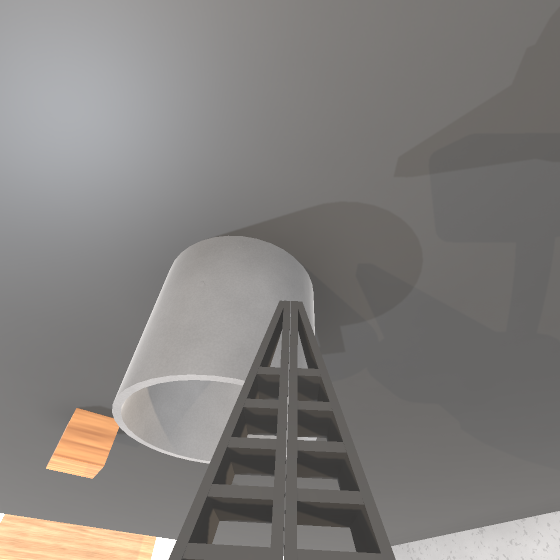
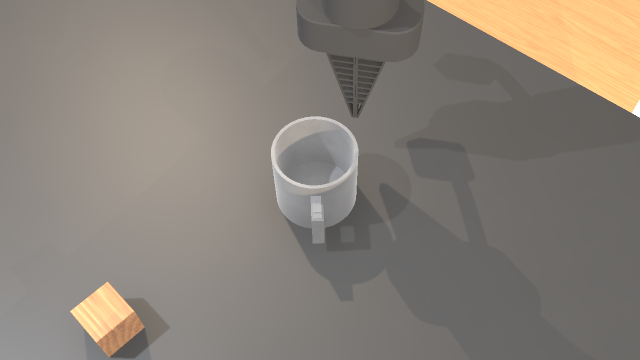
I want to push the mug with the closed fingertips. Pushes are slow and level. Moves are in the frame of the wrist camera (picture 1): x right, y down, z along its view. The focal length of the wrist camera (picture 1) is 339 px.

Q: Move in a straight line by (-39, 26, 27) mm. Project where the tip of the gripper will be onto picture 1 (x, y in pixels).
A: (191, 368)

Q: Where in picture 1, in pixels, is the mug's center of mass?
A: (236, 345)

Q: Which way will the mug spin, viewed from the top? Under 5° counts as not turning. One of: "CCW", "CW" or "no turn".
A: CCW
